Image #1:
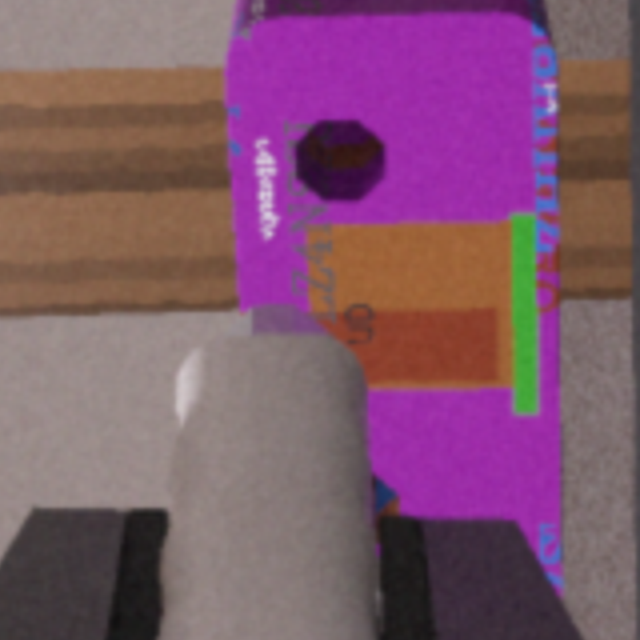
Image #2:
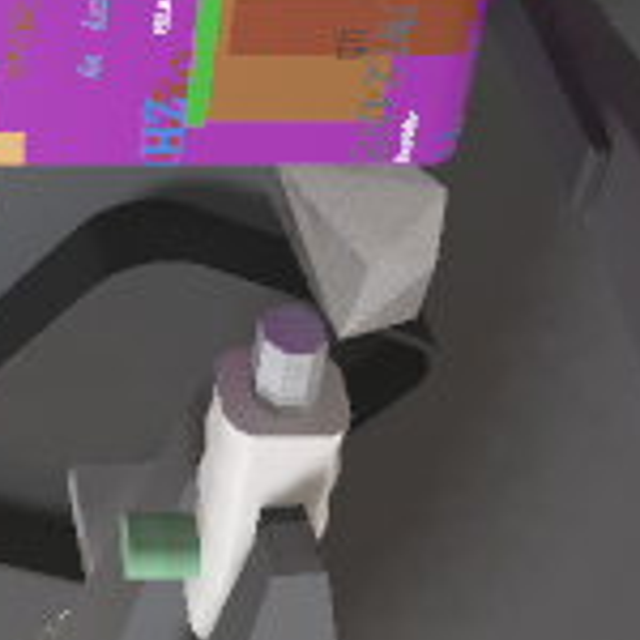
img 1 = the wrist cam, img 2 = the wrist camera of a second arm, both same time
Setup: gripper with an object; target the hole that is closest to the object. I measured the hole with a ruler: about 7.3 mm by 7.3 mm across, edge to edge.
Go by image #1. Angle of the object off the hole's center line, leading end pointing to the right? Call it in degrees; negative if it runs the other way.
-2
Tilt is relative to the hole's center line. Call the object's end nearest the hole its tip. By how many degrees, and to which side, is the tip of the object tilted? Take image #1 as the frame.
2° to the left
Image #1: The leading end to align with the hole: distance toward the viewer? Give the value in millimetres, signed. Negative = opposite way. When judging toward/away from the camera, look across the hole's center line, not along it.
0
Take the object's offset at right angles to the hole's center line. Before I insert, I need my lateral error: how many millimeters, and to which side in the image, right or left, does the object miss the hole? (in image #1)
4 mm, left
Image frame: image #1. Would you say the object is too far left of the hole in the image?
Yes
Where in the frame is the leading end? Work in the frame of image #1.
(276, 346)
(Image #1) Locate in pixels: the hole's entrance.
(340, 160)
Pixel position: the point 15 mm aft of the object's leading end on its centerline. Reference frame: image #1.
(274, 477)
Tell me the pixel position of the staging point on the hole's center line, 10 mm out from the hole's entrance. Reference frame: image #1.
(338, 220)
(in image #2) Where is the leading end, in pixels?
(293, 329)
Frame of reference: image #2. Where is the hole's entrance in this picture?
(318, 105)
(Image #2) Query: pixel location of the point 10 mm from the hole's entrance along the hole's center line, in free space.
(305, 179)
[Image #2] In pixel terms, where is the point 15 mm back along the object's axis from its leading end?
(276, 419)
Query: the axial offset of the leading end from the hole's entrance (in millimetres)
28 mm
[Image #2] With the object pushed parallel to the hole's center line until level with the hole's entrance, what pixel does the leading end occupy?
(328, 131)
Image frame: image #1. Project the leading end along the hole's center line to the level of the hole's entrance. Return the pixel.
(291, 160)
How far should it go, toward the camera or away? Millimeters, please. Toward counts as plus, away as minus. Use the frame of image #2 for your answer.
-4 mm
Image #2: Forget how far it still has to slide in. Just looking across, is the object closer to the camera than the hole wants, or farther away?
closer
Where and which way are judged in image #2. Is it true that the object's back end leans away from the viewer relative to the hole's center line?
yes
